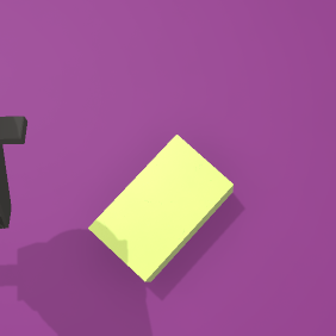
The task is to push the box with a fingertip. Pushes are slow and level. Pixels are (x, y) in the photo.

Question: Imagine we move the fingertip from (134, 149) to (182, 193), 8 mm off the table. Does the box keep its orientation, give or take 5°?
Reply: No
